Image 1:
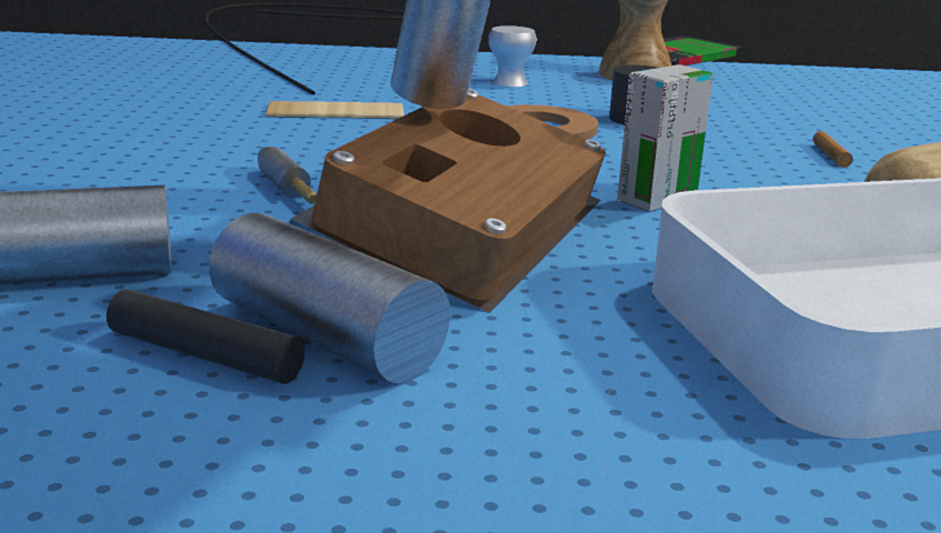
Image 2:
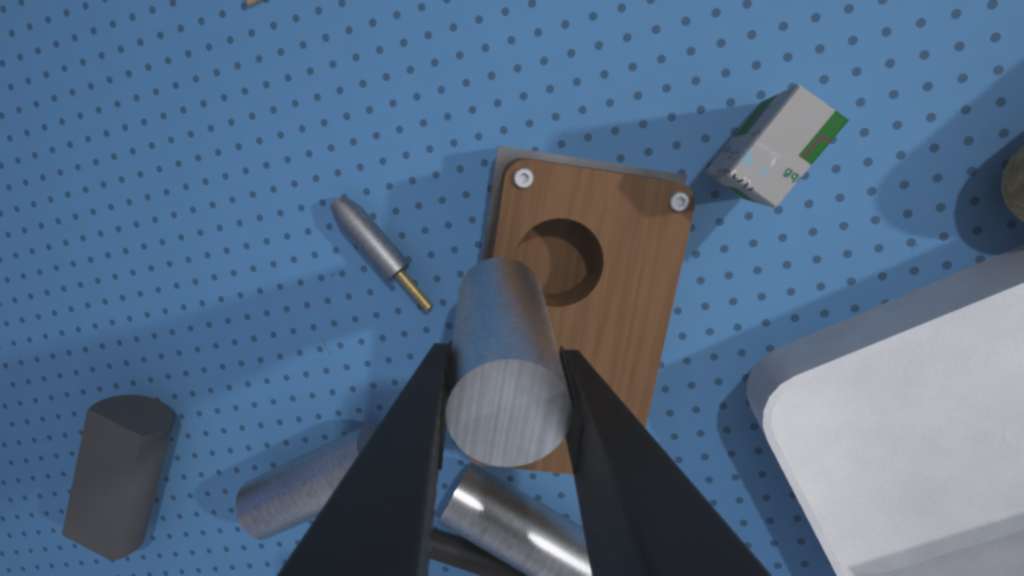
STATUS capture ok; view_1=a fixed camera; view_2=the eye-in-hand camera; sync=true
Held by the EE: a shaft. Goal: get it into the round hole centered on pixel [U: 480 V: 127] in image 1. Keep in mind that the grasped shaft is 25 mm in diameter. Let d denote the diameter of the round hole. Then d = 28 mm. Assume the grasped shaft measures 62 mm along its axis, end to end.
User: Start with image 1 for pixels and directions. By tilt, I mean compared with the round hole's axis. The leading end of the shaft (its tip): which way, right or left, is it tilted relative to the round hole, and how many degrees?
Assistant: Right, 2°
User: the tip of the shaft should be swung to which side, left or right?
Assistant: left
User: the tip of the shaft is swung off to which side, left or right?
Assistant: right
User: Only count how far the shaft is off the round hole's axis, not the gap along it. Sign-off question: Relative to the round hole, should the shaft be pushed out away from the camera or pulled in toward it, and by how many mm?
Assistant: Out away from the camera, 5 mm
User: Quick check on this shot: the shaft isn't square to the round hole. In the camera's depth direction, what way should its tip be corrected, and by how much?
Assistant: Toward the camera, 7°
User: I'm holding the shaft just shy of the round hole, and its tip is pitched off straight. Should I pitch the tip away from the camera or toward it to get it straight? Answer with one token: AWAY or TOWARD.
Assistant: TOWARD
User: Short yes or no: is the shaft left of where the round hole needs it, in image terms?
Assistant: Yes
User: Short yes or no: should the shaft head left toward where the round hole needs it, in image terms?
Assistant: No
